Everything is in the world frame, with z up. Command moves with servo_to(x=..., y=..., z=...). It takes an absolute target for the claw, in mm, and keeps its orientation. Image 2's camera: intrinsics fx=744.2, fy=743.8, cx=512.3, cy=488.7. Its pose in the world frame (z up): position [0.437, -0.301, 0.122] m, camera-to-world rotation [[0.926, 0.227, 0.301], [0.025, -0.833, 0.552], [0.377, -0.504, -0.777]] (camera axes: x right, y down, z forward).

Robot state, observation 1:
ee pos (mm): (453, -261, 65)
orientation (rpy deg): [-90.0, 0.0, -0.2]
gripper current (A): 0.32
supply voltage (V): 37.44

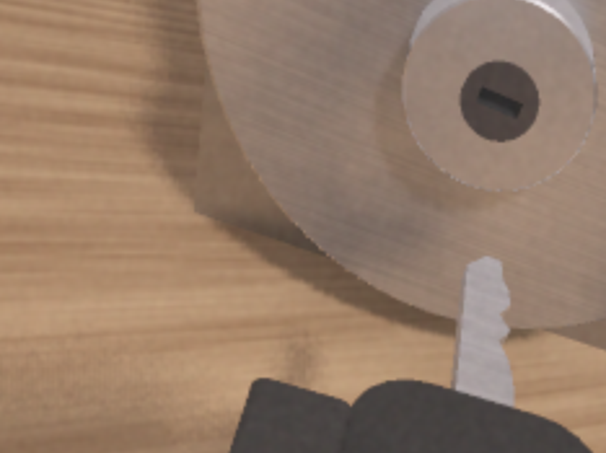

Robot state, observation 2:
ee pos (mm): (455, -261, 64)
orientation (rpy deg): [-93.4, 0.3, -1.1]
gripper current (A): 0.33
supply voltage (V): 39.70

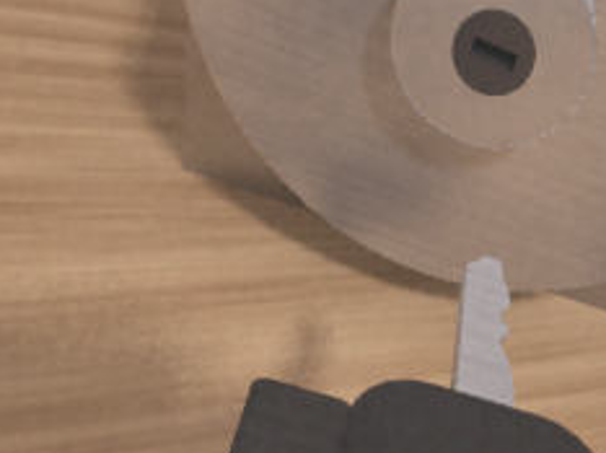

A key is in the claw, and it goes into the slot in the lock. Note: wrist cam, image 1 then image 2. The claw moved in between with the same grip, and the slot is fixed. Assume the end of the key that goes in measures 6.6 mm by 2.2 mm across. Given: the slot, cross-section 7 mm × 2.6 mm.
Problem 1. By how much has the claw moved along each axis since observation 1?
(2, 0, -1)
